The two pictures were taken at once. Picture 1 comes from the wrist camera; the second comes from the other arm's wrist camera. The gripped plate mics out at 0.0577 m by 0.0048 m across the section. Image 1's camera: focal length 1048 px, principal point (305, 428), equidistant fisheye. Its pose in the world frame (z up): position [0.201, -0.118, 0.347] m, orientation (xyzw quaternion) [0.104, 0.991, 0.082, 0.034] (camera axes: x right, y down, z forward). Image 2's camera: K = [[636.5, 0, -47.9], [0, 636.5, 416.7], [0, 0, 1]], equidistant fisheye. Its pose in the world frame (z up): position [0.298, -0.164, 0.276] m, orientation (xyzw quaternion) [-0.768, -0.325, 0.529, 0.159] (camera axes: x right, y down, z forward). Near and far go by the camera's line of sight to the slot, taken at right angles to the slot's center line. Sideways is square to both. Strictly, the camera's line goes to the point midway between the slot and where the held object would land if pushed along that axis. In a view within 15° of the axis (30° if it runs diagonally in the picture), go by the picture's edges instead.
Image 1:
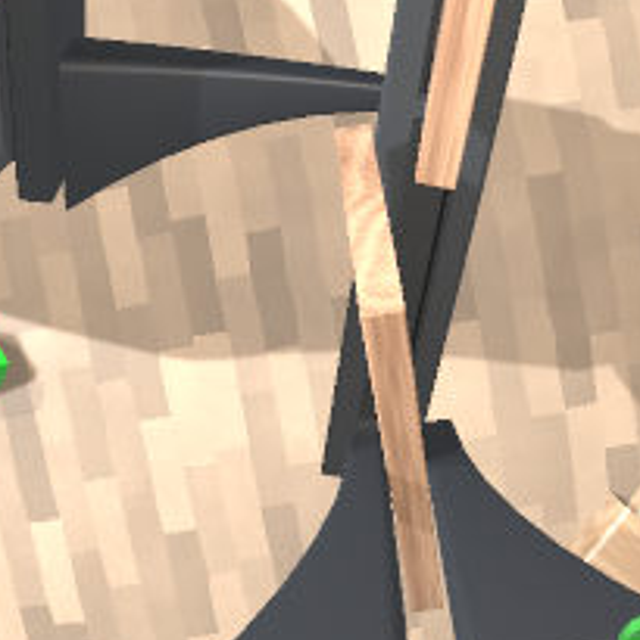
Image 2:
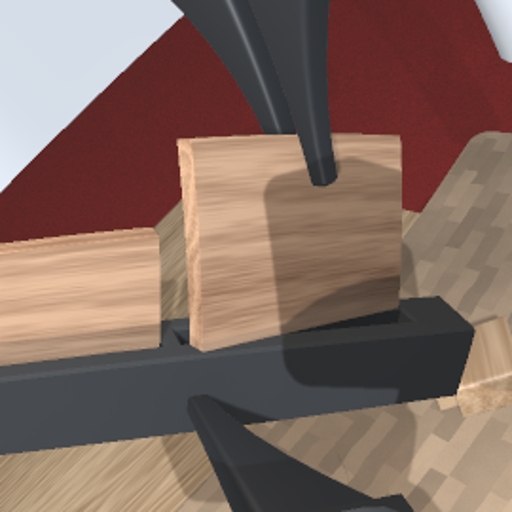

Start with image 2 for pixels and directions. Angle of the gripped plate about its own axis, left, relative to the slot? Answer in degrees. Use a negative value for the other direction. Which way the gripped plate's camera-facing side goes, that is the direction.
-15
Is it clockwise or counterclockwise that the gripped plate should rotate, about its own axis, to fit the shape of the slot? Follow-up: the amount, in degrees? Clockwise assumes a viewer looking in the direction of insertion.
15° clockwise
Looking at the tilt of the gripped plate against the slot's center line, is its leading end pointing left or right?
right
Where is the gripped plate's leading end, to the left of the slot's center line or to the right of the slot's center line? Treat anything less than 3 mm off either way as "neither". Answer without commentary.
neither
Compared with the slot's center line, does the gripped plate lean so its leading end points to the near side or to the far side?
near side
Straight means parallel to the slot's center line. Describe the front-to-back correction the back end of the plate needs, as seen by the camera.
Leaning toward the camera
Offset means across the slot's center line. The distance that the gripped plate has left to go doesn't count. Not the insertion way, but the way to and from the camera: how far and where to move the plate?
5 mm farther from the camera
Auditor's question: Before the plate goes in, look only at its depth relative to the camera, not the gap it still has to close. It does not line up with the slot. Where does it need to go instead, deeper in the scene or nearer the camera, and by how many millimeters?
Deeper in the scene, 5 mm
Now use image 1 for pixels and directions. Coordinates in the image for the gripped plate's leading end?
(378, 287)
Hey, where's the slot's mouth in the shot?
(406, 292)
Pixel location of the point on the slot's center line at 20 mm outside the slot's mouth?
(393, 377)
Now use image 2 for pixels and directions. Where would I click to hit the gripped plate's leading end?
(306, 324)
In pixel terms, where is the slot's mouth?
(302, 322)
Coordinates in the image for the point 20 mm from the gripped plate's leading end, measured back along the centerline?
(307, 231)
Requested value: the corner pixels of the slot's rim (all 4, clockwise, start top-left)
(174, 328), (400, 307), (414, 319), (182, 342)
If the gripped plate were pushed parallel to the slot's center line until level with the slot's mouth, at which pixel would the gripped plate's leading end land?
(305, 333)
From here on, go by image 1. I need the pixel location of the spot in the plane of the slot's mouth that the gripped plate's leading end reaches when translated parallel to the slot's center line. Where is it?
(380, 279)
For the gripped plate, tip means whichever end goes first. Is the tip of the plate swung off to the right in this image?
No.
